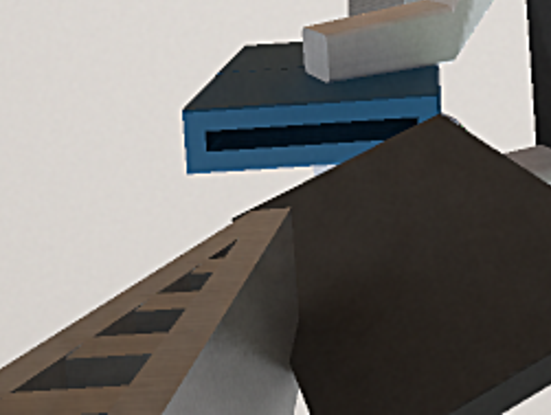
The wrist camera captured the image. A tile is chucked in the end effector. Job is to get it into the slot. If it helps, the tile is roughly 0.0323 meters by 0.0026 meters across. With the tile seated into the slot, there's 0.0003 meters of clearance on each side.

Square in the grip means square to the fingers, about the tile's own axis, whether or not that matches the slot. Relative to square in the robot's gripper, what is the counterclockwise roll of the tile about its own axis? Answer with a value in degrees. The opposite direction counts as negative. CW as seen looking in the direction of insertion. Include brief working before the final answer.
Across its tip, its midline runs from (234, 227) to (442, 120)
Square in the fingers, that would run from (225, 190) to (451, 155)
So it's rolled about 19° counterclockwise
Answer: 19

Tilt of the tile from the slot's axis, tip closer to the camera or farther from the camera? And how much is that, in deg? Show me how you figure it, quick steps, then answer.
Tip at (341, 172)
50 mm back along its center line: (457, 306)
If it were straight, that would be at (296, 334)
The difference has a component of 69.3 px closer to the camera
At about 10.49 px/mm, that's 69.3 / 10.49 = 6.6 mm
Its back end leans asin(6.6 / 50) = 8° that way, so its tip points farther from the camera
Answer: farther, 8°

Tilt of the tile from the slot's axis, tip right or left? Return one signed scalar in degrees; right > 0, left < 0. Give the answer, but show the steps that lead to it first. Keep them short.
Tip at (341, 172)
50 mm back along its center line: (457, 306)
If it were straight, that would be at (296, 334)
The difference has a component of 145.0 px right
At about 10.68 px/mm, that's 145.0 / 10.68 = 13.6 mm
Its back end leans asin(13.6 / 50) = 16° that way, so its tip points left
Answer: -16

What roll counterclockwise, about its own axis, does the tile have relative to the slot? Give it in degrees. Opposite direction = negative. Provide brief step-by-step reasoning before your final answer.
Across its tip, its midline runs from (234, 227) to (442, 120)
Matched to the slot, that would run from (225, 190) to (451, 155)
So it's rolled about 19° counterclockwise
Answer: 19

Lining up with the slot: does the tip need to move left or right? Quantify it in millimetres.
left, 5.9 mm
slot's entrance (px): (312, 134)
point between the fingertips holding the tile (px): (462, 278)
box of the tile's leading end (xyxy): [230, 112, 446, 235]
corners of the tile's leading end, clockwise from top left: (230, 218), (439, 112), (446, 128), (238, 235)
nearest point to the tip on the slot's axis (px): (300, 163)
